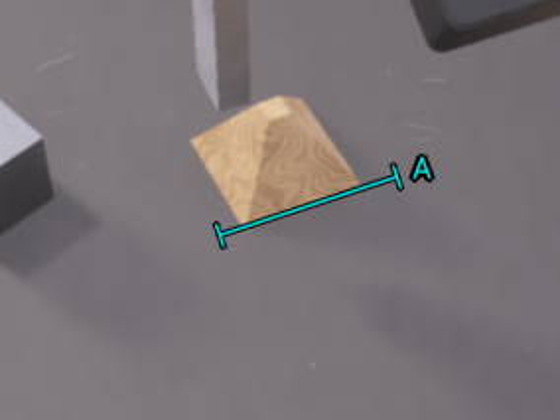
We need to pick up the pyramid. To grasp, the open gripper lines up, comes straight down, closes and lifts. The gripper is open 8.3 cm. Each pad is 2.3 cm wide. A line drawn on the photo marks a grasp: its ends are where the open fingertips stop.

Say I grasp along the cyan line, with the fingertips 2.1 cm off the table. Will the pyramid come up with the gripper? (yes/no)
no
